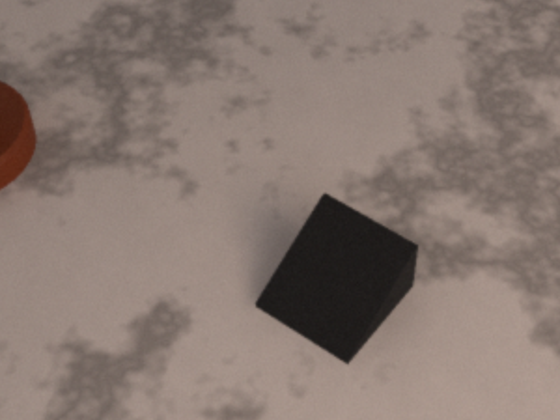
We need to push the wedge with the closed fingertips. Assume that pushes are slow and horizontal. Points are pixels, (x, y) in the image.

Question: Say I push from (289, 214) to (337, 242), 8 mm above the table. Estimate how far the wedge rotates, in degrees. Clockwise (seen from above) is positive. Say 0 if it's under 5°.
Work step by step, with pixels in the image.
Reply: In the image, it goes mostly right.
The center of mass is at (345, 271). Projected to the push's height, it's at (344, 277).
The push's line passes above the center of mass.
Pushing right, above the center of mass, turns it clockwise.
Answer: 9
